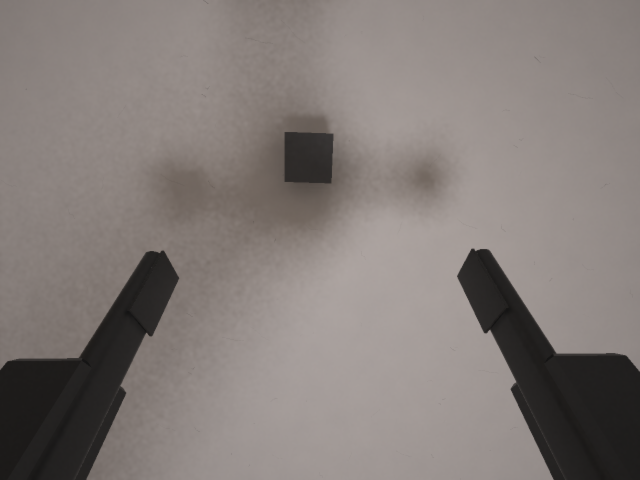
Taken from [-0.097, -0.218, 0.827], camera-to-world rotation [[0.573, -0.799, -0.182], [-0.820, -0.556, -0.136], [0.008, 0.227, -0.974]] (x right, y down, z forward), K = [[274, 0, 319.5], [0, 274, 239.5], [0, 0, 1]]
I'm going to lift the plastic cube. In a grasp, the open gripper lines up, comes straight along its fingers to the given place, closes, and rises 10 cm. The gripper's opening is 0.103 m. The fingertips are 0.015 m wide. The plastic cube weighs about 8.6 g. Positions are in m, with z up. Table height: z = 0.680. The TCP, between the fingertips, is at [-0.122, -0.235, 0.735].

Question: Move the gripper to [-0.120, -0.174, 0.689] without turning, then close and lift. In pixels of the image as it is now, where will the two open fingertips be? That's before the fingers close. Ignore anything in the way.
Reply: [111, 162] and [323, 161]

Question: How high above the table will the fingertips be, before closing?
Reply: 0.009 m

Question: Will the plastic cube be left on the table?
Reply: Yes

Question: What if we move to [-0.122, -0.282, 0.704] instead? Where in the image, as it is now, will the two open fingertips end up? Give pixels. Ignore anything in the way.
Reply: [290, 296] and [501, 294]
